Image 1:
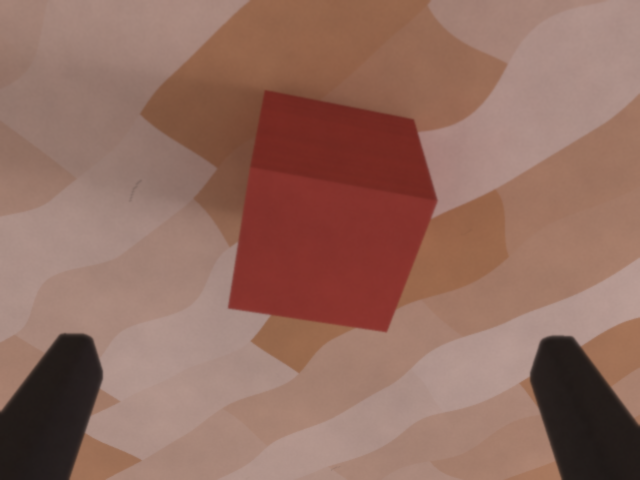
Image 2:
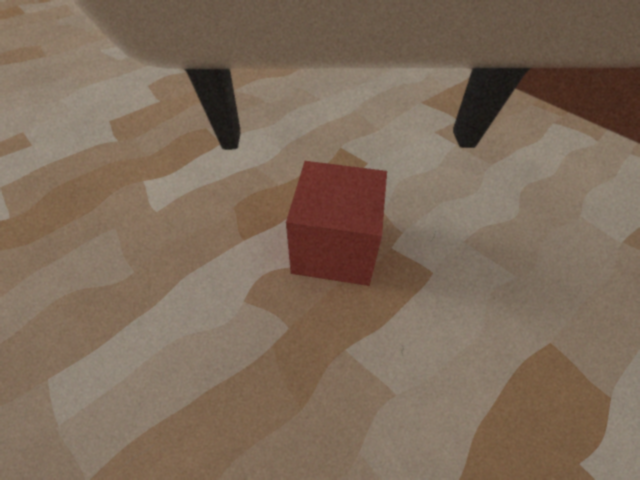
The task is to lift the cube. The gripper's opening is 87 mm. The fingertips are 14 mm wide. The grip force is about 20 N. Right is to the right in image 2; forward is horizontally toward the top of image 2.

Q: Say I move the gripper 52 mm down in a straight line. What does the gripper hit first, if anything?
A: Nothing
